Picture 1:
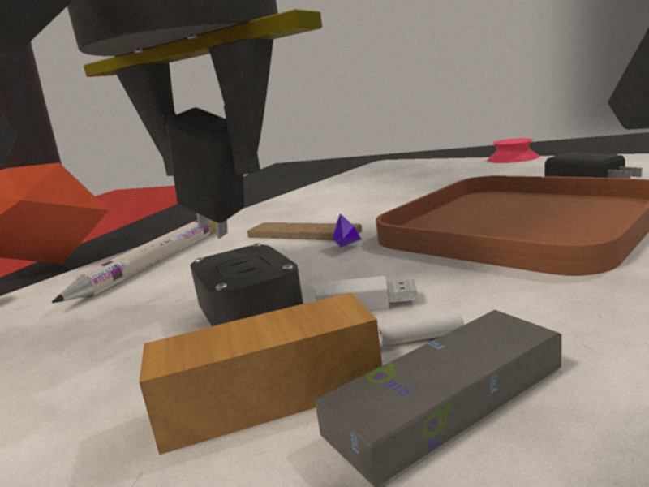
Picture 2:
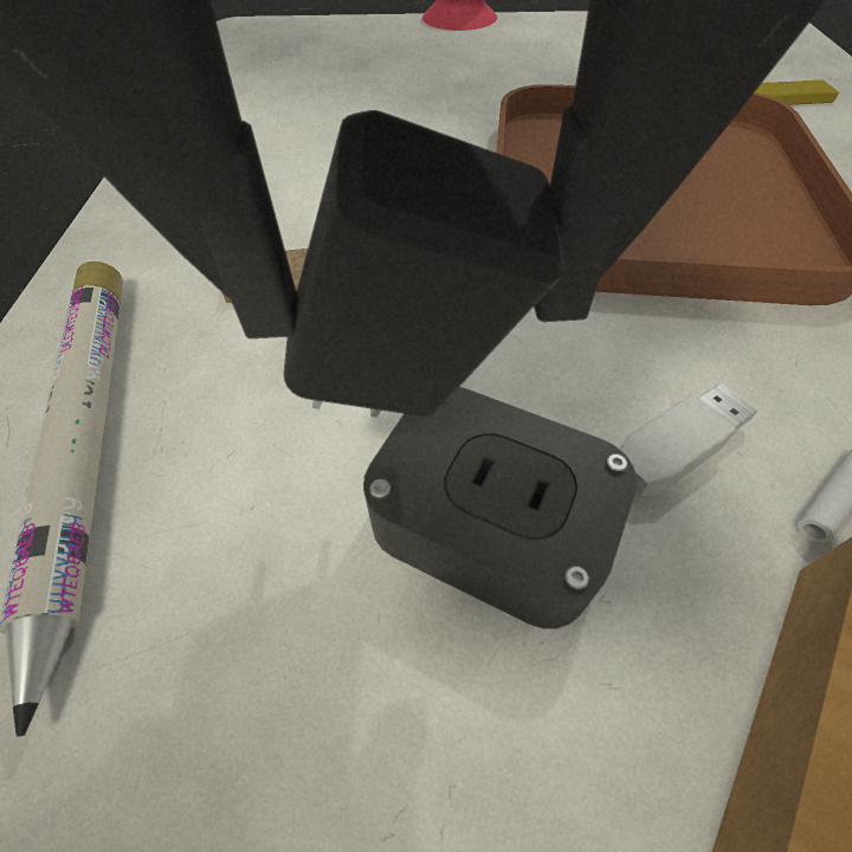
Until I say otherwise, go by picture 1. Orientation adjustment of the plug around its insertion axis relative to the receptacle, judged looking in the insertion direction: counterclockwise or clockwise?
clockwise
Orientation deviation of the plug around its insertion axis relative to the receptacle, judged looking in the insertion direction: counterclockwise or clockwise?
counterclockwise
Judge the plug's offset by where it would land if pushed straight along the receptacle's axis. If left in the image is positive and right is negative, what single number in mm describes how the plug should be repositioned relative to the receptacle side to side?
-10 mm
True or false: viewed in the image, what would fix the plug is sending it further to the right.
True
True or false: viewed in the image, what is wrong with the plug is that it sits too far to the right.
False
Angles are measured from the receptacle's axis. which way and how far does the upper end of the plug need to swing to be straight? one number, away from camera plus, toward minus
+24.4°
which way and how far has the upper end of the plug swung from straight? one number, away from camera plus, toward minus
-24.4°
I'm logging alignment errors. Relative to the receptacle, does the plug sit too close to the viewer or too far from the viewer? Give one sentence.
It sits too far from the viewer.
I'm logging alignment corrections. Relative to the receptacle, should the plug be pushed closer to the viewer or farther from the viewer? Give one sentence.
It should be pushed closer to the viewer.
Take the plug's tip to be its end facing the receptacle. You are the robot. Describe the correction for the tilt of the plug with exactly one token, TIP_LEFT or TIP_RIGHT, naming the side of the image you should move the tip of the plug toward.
TIP_RIGHT
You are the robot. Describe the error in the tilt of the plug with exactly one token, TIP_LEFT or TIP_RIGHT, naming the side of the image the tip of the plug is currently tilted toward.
TIP_LEFT
